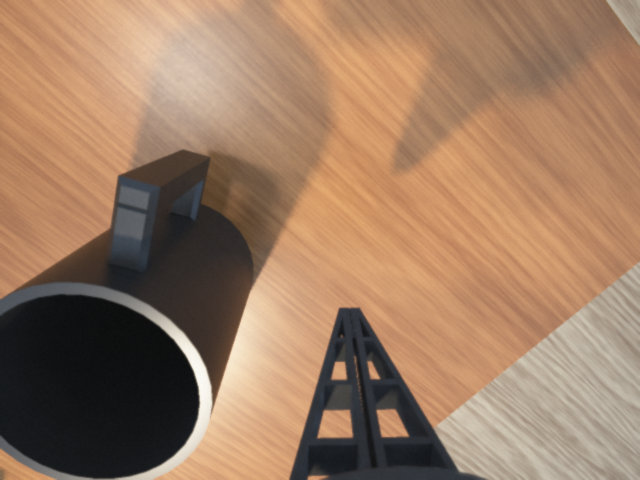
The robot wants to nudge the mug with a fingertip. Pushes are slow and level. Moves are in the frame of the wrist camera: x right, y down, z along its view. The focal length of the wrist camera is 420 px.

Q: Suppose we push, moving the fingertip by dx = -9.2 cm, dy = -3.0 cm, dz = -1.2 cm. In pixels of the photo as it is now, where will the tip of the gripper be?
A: (87, 235)

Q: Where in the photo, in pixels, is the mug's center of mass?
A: (156, 294)

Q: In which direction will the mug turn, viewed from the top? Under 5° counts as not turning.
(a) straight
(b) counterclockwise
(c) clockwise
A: b
